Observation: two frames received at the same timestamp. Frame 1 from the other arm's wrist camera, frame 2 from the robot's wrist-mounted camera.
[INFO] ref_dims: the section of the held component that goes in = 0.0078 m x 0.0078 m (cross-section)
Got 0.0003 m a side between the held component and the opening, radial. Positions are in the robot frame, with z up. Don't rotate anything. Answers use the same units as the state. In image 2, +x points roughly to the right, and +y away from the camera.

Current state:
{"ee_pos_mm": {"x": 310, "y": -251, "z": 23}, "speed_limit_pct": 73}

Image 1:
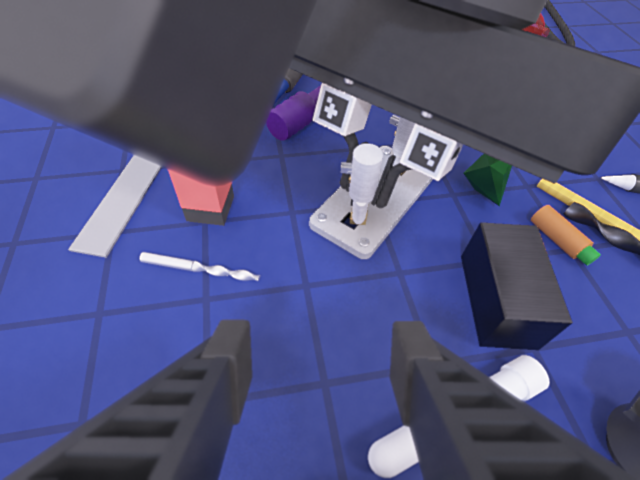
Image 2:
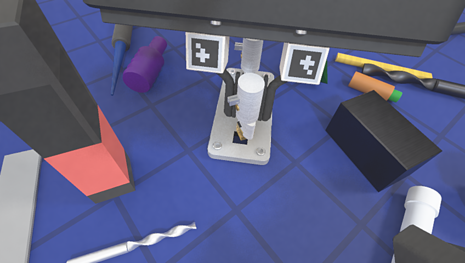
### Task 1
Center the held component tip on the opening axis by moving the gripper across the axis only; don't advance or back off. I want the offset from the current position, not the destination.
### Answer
{"x": -2, "y": -3, "z": 0}
